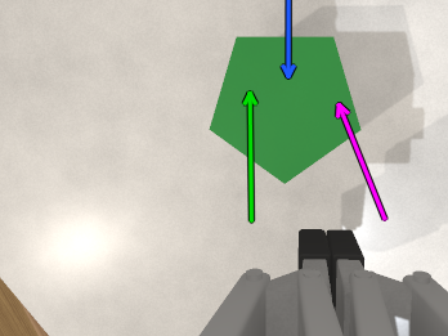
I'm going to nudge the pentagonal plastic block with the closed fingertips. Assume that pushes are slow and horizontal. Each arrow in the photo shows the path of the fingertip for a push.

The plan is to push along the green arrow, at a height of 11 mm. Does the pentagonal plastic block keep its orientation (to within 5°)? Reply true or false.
false
